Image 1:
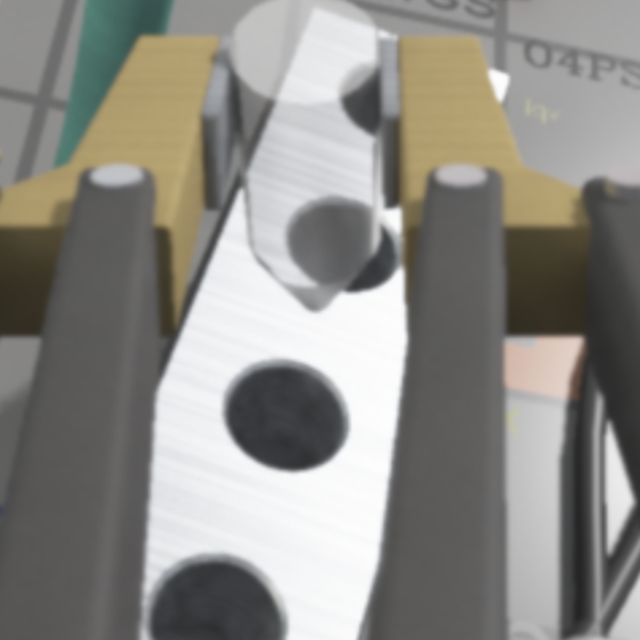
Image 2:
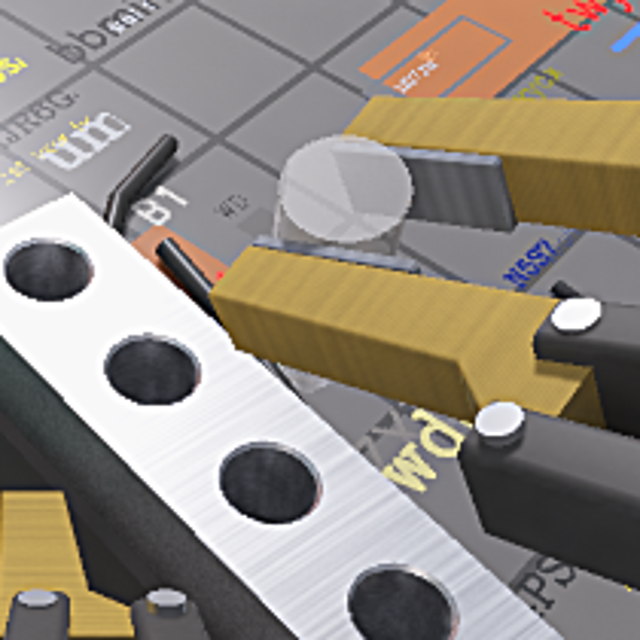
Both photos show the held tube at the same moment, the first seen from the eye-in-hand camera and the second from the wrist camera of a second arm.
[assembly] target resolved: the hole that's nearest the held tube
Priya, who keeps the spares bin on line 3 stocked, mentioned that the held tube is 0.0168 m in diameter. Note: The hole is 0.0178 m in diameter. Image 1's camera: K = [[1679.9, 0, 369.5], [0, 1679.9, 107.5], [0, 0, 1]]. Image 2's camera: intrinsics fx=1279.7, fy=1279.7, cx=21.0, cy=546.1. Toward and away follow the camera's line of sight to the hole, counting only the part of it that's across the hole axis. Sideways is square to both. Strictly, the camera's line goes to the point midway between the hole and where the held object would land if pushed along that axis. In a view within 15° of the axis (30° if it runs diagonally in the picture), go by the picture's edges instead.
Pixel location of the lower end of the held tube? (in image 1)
(316, 300)
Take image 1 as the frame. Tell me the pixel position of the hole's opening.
(286, 414)
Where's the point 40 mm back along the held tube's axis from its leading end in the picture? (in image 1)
(307, 100)
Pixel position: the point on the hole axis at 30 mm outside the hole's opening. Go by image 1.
(330, 298)
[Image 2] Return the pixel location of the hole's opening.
(270, 482)
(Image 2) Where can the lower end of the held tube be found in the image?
(307, 381)
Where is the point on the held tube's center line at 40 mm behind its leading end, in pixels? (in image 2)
(336, 231)
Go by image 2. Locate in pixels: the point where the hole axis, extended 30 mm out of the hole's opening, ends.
(305, 373)
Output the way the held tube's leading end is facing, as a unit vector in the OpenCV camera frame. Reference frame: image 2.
[0.11, 0.39, 0.92]
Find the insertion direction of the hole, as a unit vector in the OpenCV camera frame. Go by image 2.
[-0.03, 0.56, 0.83]
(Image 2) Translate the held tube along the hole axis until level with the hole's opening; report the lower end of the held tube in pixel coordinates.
(270, 494)
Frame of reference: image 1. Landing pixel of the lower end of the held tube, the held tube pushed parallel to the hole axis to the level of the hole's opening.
(271, 421)
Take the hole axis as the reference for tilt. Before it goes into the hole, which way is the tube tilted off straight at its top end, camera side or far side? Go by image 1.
Camera side
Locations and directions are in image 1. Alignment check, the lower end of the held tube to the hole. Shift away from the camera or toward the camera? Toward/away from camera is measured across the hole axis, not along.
away
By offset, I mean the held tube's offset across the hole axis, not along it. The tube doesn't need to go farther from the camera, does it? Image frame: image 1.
Yes, it does.
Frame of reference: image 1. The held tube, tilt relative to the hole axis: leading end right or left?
right
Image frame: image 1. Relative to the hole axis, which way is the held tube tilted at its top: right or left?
left
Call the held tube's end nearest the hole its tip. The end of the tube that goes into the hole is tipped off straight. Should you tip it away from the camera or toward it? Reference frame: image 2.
toward
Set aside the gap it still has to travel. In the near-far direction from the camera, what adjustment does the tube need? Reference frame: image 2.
Move it farther from the camera.
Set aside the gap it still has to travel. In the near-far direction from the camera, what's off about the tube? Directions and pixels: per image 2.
It's too near the camera.
